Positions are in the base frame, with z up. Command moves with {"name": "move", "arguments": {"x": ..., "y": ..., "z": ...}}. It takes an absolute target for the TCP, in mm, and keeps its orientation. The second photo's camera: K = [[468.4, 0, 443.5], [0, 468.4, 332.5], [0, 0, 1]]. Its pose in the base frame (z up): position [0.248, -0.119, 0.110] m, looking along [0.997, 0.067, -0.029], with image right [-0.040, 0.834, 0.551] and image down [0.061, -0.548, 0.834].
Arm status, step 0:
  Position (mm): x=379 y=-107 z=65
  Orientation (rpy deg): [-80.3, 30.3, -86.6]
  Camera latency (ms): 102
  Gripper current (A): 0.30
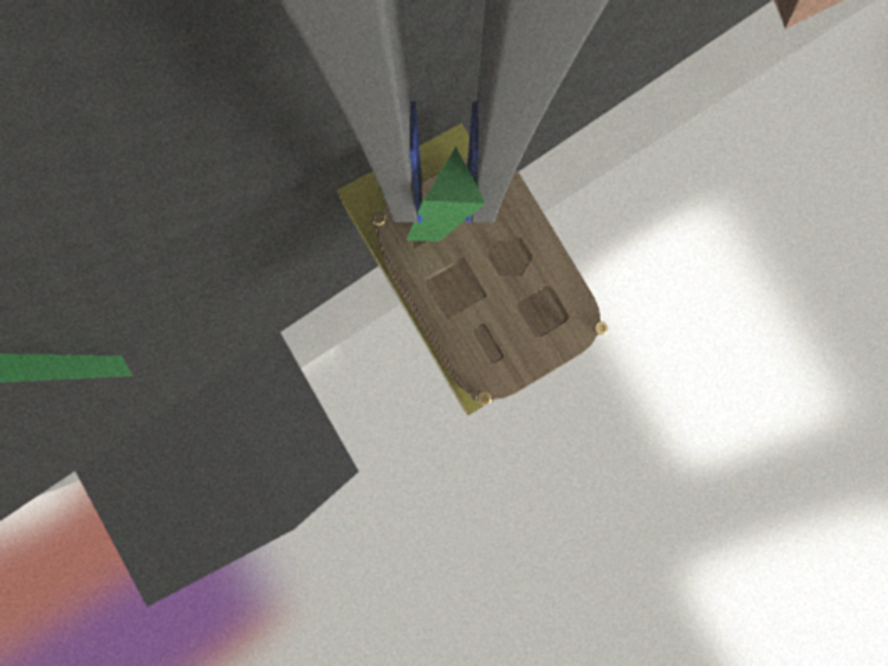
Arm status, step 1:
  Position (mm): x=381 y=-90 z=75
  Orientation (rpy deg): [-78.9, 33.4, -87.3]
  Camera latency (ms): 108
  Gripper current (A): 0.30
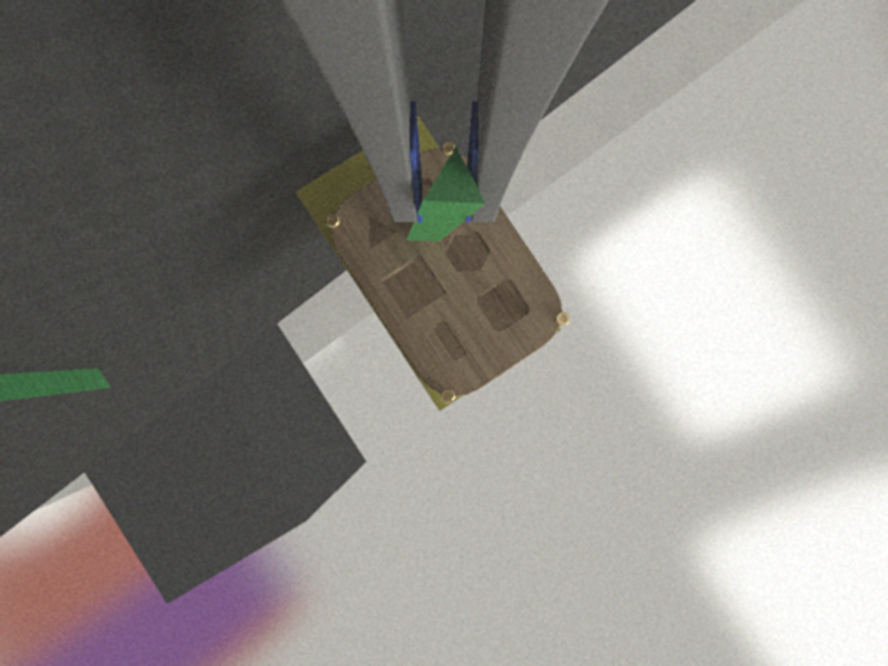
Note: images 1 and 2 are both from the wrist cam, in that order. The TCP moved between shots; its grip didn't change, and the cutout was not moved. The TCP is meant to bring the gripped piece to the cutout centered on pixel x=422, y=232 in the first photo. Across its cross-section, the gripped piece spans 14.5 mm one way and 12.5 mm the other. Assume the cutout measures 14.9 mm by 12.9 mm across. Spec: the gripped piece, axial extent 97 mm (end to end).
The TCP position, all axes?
x=381 y=-90 z=75
